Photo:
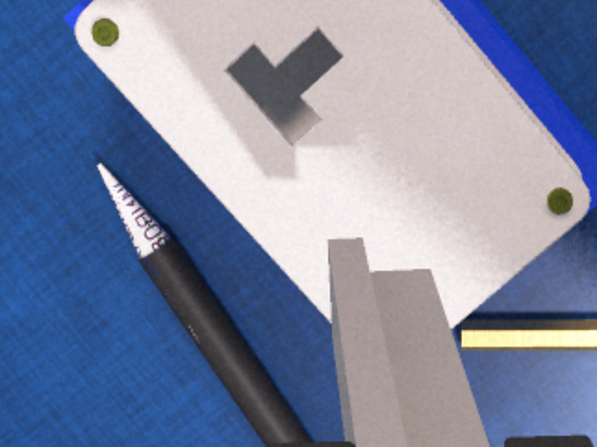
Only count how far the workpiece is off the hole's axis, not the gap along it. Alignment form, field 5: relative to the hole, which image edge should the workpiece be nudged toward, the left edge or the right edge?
Left edge
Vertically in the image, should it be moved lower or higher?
Higher
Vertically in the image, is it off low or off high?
Low
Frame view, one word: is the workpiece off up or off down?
down
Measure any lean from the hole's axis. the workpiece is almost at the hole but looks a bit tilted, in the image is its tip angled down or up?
its tip is angled up.
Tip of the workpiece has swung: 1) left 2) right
1
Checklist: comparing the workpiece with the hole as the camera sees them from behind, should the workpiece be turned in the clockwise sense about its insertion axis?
No
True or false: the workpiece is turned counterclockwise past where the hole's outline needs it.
False
